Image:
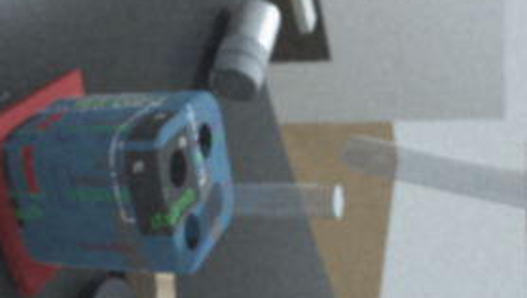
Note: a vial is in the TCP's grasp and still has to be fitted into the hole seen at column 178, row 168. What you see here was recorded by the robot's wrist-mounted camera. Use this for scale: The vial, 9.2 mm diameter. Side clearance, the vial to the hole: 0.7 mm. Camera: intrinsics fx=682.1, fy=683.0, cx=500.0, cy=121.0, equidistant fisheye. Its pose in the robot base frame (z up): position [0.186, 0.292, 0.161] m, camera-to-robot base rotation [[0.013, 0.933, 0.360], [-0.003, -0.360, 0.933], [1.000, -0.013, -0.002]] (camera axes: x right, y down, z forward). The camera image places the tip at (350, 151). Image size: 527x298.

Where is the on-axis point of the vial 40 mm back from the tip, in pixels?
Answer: (489, 182)

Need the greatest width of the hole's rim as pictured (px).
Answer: 40 px

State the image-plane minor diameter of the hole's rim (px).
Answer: 18 px

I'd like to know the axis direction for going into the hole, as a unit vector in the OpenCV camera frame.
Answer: [-1.00, 0.01, 0.00]

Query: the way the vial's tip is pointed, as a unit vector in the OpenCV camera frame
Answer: [-0.94, -0.17, 0.29]

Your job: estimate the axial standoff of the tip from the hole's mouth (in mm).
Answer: 45.2 mm

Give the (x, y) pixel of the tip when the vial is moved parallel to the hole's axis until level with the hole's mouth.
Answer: (199, 152)

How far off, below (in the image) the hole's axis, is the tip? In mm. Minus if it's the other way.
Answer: -4.5

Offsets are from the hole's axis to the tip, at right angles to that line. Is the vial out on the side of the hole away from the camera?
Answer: Yes

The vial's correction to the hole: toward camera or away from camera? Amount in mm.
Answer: Toward camera, 13.5 mm.

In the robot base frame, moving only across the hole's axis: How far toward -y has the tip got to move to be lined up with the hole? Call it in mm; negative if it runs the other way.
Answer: 14.1

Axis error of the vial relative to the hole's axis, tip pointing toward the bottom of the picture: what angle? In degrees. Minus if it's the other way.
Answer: -11.6

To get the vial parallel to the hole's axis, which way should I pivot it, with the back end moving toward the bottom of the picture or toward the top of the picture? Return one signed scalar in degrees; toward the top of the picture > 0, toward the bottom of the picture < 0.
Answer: 11.6

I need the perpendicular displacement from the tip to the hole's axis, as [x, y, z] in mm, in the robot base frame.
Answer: [-1.4, -14.1, 0.0]

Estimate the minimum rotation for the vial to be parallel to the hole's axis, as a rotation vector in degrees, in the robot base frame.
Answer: [-20, -4, 0]

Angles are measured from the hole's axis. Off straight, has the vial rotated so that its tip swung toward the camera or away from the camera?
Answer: Away from the camera
